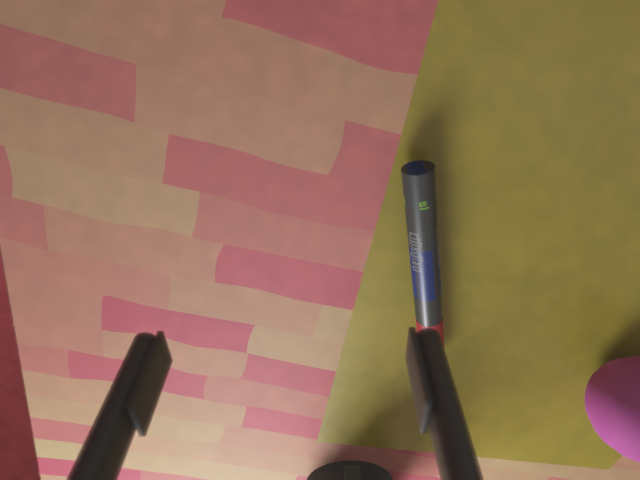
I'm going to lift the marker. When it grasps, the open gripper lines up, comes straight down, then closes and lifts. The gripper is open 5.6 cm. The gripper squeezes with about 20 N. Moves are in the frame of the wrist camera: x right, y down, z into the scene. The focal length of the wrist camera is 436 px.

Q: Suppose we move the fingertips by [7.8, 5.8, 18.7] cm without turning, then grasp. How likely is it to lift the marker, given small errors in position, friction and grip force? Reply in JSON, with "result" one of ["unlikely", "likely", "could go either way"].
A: {"result": "could go either way"}
